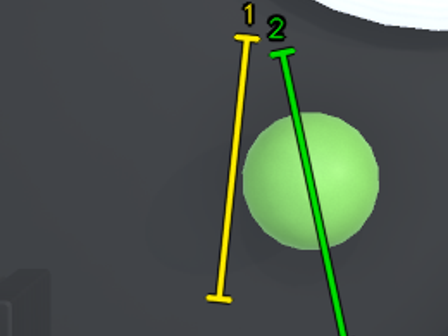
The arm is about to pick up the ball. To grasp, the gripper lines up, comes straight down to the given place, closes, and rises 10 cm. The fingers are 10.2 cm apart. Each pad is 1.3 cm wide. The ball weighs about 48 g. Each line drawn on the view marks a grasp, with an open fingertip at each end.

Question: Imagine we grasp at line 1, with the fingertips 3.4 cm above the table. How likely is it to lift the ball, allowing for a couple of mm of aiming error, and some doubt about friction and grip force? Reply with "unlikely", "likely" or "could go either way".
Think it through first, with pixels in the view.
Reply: Open fingertips: [219, 298] and [247, 38]
Way in: clear.
The fingers overlap it by 0.5 cm from their tips.
They only catch its edge, so the first finger pushes it aside.
Answer: unlikely
